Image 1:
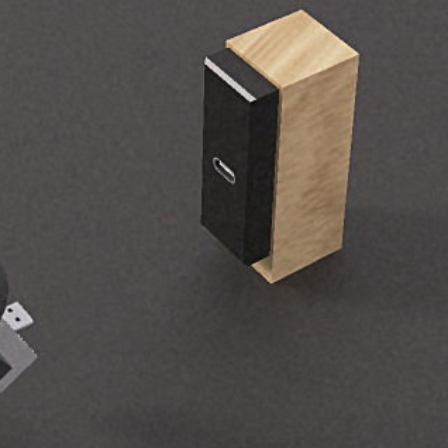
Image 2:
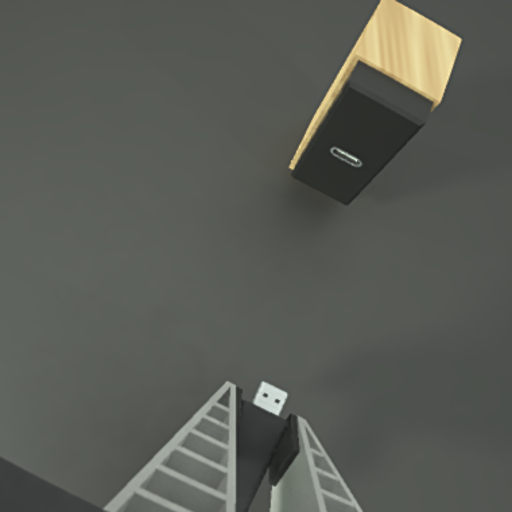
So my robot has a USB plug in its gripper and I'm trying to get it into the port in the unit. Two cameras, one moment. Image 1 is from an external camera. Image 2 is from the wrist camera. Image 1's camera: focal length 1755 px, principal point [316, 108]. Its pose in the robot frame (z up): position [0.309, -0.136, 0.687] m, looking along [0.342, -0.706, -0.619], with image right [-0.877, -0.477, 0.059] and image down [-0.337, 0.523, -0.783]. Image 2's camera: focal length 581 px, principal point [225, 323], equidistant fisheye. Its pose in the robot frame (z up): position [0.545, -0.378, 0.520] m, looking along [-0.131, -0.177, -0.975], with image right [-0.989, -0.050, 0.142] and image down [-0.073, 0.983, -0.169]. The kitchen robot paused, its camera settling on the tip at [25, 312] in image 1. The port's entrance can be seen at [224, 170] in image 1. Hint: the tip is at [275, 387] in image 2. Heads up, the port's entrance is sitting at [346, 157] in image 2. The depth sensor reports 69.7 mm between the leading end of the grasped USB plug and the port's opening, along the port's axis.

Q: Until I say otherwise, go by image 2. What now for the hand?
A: Twist the USB plug 3° counterclockwise, as seen from its rear end. Move the USB plug 8.4 mm left and 8.3 mm towards the camera. Then slide it straight in.
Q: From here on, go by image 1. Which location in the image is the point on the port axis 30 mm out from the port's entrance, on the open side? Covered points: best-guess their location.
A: [133, 212]
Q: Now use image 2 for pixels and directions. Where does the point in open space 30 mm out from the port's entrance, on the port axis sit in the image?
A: [308, 240]
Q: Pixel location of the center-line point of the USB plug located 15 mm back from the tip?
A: [252, 437]
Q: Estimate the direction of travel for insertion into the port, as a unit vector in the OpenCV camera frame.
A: [0.43, -0.88, 0.21]
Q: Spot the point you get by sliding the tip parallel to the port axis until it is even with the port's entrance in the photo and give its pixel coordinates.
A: [365, 181]
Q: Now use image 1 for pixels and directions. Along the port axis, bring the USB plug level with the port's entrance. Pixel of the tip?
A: [244, 208]
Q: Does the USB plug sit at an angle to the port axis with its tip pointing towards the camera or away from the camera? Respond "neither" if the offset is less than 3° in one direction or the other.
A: neither
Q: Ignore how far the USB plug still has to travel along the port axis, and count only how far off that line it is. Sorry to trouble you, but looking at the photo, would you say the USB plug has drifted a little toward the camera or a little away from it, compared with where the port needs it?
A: toward
